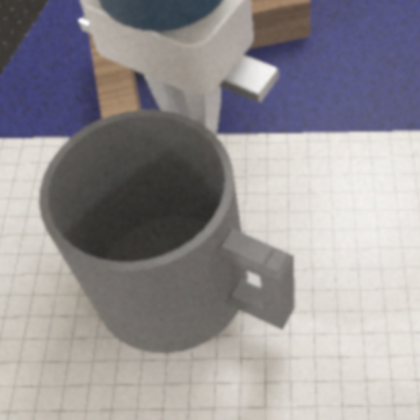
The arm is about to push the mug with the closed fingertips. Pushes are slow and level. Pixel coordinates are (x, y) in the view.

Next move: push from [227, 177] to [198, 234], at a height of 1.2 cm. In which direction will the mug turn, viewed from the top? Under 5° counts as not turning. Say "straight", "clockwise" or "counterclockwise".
straight
